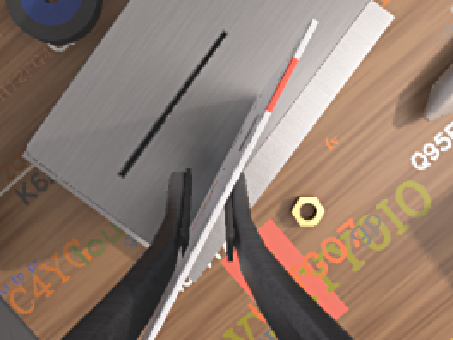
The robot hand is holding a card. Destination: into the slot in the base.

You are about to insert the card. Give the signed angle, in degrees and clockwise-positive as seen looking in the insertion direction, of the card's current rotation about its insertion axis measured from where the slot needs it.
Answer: -9.3°
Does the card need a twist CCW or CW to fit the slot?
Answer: It needs a 9.3° twist CW.
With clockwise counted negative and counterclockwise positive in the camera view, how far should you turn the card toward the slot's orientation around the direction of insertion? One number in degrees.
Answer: -9.3°
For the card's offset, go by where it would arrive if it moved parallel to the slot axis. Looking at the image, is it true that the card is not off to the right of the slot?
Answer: No
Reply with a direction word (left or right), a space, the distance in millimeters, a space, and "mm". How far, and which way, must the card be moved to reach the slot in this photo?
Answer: left 14 mm
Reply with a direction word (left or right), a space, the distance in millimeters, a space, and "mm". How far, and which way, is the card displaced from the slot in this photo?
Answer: right 14 mm
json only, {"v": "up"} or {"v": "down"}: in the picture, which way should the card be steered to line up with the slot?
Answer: {"v": "up"}
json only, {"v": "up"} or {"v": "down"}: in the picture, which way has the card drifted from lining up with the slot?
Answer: {"v": "down"}
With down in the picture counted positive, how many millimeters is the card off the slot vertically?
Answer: 21 mm
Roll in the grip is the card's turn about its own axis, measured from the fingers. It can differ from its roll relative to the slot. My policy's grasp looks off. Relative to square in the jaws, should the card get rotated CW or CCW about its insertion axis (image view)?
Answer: CCW
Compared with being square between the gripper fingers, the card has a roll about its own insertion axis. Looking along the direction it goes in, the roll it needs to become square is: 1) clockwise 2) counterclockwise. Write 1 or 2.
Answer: 2
